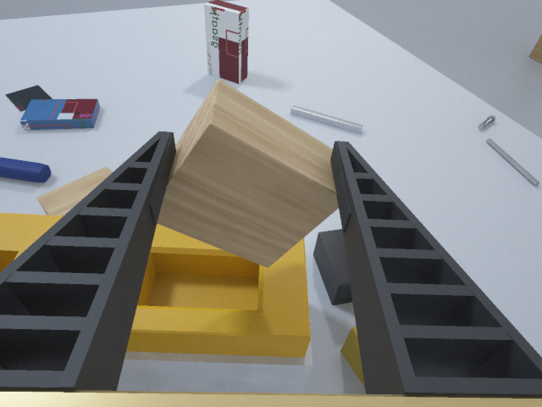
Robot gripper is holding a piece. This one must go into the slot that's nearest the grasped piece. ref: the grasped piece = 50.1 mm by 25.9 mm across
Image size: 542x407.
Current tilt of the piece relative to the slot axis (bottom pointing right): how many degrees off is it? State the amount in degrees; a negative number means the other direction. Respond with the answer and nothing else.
-31
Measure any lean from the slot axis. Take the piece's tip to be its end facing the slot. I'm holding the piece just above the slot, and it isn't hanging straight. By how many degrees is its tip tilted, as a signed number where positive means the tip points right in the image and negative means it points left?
-31°
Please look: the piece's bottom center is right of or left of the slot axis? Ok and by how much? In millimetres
7 mm right
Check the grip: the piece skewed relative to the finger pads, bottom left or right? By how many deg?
31° left
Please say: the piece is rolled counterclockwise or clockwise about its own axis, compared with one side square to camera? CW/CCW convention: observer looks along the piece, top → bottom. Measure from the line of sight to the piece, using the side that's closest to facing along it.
Counterclockwise
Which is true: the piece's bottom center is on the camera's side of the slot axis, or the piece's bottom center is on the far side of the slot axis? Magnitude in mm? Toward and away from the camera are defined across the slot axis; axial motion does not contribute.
4 mm to the far side
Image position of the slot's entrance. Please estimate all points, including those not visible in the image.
(201, 277)
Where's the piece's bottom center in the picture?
(213, 219)
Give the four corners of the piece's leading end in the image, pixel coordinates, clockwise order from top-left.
(160, 170), (266, 219), (266, 267), (145, 218)
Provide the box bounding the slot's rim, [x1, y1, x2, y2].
[133, 249, 260, 308]
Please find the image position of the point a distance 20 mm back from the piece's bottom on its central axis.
(241, 187)
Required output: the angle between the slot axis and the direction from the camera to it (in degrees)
33
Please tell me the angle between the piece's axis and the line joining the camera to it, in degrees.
47
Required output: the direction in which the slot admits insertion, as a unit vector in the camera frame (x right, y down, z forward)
[-0.07, 0.70, 0.71]
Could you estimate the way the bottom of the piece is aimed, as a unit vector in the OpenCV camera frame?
[-0.58, 0.59, 0.56]
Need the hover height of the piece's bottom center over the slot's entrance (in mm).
33
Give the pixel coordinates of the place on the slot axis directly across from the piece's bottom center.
(195, 229)
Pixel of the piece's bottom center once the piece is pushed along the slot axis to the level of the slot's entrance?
(217, 267)
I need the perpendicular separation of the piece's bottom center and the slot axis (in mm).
8
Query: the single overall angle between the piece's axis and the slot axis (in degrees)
31
